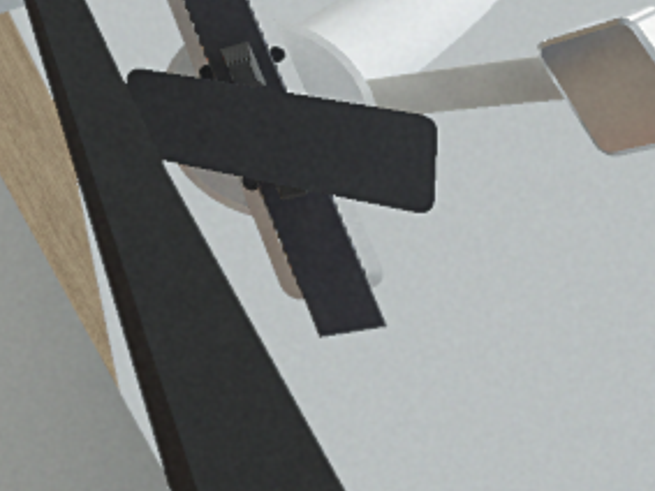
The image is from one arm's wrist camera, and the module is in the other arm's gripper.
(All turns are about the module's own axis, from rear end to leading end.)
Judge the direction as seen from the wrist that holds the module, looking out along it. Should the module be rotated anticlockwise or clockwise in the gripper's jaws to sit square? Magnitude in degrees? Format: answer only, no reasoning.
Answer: clockwise, 26°
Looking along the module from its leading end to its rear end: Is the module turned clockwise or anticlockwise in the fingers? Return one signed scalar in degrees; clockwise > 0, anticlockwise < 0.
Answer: 26
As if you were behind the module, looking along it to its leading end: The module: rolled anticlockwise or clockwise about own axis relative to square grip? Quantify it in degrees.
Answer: anticlockwise, 26°
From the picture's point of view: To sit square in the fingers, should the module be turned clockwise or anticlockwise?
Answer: anticlockwise
